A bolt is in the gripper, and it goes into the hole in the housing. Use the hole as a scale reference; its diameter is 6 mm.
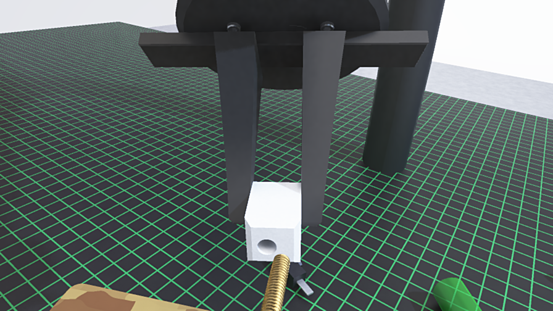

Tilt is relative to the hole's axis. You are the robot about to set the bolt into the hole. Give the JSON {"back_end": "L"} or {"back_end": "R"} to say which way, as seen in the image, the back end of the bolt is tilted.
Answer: {"back_end": "L"}
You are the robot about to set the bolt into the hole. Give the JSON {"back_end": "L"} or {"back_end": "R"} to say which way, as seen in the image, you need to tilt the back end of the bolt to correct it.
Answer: {"back_end": "R"}
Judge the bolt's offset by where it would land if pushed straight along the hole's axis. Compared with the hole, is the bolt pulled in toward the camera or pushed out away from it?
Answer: Pulled in
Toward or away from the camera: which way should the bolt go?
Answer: Away from the camera
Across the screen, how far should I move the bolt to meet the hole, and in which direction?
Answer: 5 mm to the left
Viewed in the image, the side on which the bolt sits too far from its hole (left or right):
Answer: Right
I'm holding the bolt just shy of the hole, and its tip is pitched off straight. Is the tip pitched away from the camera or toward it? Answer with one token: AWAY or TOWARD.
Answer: AWAY
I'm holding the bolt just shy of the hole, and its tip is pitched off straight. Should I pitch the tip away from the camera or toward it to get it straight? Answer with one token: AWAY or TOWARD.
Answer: TOWARD
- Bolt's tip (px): (281, 260)
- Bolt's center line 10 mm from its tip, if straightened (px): (280, 286)
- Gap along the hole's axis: 6 mm
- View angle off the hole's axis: 41°
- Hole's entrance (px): (266, 247)
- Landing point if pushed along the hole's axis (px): (282, 246)
